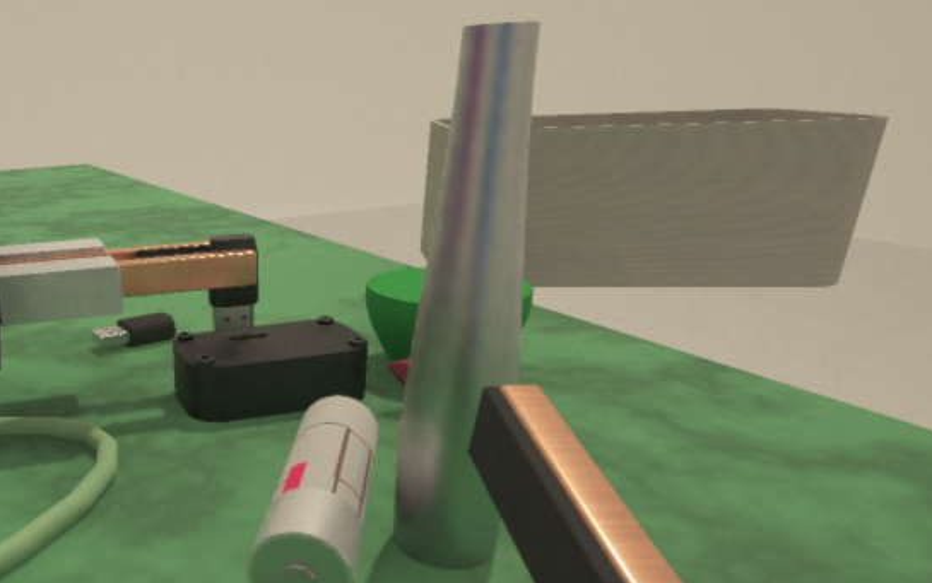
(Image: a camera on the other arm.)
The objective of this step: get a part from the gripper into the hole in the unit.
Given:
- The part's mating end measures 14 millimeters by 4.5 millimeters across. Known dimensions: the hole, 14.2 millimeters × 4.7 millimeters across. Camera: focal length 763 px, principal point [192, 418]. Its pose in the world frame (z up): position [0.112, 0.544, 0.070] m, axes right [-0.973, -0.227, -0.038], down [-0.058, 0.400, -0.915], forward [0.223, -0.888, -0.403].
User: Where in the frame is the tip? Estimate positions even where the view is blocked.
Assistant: [233, 328]
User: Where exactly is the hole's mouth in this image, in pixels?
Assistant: [248, 337]
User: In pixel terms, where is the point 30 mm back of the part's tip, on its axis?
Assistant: [232, 241]
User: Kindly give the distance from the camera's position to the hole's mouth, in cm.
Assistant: 26.4 cm
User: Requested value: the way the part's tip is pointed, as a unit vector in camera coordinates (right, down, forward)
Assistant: [0.04, 0.91, 0.40]
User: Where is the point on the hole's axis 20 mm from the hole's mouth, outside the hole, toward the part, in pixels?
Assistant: [248, 279]
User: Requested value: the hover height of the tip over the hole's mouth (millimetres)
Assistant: 3 mm
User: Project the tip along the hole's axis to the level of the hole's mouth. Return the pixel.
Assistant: [234, 335]
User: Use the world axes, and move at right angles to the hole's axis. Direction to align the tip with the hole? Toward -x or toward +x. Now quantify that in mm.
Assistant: -x, 5 mm
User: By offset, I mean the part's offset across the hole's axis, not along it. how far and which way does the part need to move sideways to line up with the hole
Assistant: 5 mm right
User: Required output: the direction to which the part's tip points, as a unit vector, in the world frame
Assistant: [0.00, 0.00, -1.00]
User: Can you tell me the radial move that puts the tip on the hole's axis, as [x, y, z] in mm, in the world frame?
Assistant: [-5.3, 1.1, 0.0]
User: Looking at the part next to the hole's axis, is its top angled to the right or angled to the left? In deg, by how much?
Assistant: 0°
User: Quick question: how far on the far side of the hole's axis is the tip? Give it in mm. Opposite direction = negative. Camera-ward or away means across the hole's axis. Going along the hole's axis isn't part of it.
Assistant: 2
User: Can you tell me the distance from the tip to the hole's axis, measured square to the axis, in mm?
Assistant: 5 mm
